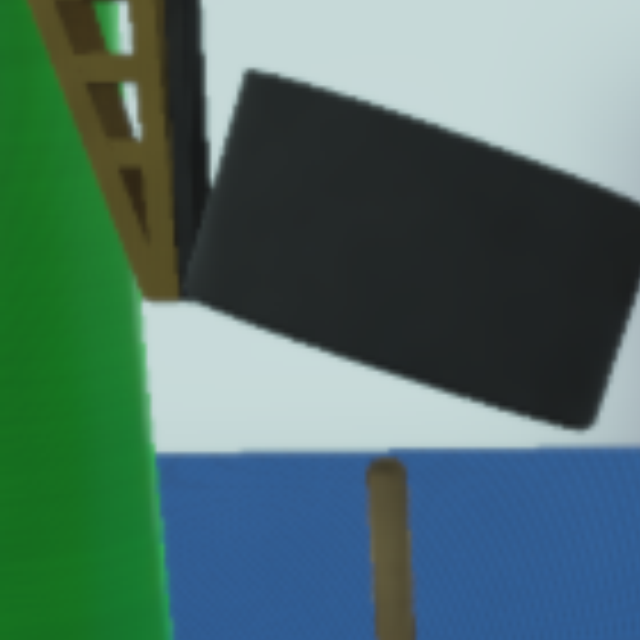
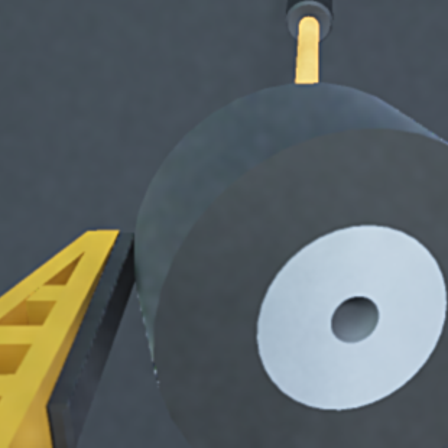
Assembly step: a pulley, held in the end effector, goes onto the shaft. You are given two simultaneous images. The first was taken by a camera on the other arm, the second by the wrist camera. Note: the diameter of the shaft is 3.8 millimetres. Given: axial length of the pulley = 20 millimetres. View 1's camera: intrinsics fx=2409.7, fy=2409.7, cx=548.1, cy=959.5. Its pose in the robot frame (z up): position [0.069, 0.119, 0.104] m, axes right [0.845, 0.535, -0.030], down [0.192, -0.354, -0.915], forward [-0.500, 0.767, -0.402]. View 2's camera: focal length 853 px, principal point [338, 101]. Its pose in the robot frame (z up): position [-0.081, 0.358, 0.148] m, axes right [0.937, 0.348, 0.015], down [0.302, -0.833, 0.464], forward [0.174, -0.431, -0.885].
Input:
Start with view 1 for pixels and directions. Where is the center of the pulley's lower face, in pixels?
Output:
[389, 365]
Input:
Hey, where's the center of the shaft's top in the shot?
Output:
[385, 459]
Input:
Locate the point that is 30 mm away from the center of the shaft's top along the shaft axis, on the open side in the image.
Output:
[366, 112]
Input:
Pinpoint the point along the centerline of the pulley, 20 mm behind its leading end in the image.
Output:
[455, 146]
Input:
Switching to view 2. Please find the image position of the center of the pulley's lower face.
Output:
[298, 239]
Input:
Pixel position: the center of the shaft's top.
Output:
[301, 220]
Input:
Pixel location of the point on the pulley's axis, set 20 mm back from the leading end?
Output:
[354, 319]
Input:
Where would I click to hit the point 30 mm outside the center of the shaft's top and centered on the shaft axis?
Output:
[293, 400]
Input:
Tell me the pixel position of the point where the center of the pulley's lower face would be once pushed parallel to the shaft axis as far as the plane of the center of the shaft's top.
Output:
[300, 202]
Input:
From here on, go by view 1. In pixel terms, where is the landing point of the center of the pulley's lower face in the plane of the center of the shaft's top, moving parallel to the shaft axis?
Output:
[393, 452]
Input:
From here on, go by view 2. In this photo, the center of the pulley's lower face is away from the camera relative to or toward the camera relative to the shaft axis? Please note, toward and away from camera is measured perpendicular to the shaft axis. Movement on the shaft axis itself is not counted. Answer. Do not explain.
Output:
Toward
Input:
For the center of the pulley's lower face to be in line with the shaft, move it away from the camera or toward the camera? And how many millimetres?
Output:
Away, 2.9 mm
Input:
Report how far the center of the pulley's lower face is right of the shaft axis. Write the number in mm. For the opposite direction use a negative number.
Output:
-0.2
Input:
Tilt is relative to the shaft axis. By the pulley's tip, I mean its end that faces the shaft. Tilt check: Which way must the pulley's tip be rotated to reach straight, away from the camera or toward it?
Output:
The tip must be rotated 13.9° toward the camera.
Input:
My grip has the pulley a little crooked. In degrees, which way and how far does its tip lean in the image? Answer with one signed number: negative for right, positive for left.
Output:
17.0°
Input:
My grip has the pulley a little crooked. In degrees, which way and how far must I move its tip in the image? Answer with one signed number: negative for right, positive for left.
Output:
-17.0°
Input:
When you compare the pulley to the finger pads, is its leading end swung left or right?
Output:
Left
